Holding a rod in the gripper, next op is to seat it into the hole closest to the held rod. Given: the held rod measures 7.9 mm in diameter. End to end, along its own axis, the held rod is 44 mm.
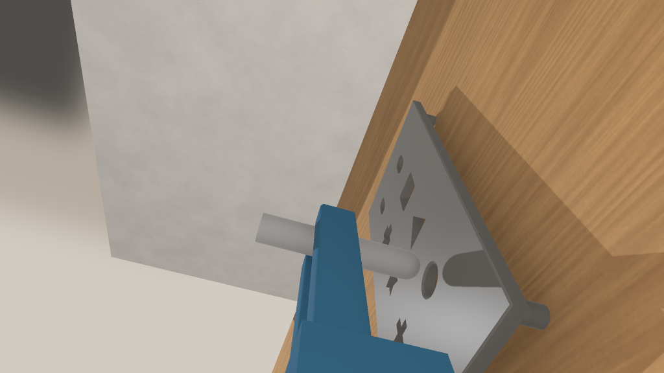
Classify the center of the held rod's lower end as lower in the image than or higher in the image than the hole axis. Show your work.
Tip at [418, 268], hole at [429, 279]
Gap along the axis ≈ 4.1 mm
Pushed straight in, it lands at [433, 271]
Its miss has a component of 8.9 px toward the top of the picture
Scale that way ≈ 3.7 px/mm
Offset = 8.9 / 3.7 = 2.4 mm
Answer: higher
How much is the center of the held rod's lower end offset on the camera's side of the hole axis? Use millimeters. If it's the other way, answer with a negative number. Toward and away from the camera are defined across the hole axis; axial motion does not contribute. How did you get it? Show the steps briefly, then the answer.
Tip at [418, 268], hole at [429, 279]
Gap along the axis ≈ 4.1 mm
Pushed straight in, it lands at [433, 271]
Its miss has a component of 2.0 px nearer to the camera
Scale that way ≈ 1.44 px/mm
Offset = 2.0 / 1.44 = 1.4 mm
Answer: 1.4
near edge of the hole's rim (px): [436, 281]
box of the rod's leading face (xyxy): [416, 261, 421, 274]
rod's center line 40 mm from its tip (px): [275, 231]
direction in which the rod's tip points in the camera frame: [0.96, 0.26, 0.10]
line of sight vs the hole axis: 68 degrees
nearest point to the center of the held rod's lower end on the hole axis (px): [415, 276]
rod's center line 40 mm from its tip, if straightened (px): [275, 231]
